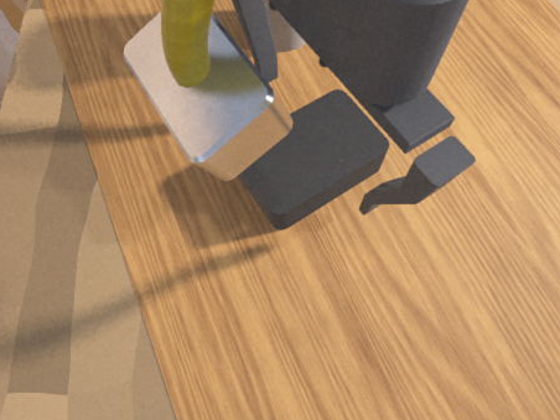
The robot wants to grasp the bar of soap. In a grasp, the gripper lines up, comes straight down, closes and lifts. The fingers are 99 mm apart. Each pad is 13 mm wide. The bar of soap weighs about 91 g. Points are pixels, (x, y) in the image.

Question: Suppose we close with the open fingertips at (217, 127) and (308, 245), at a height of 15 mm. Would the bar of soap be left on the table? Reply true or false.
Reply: false
